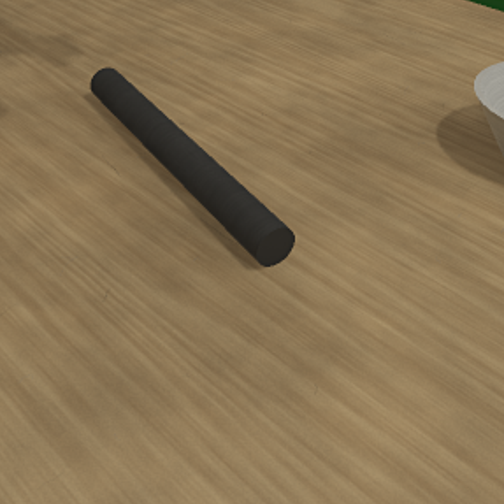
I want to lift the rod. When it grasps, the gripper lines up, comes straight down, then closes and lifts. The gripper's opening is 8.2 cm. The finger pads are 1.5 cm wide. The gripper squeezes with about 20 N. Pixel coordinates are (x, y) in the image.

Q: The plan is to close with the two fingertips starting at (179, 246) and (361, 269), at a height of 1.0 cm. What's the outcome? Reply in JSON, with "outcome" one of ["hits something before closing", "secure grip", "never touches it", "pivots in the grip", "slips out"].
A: {"outcome": "slips out"}
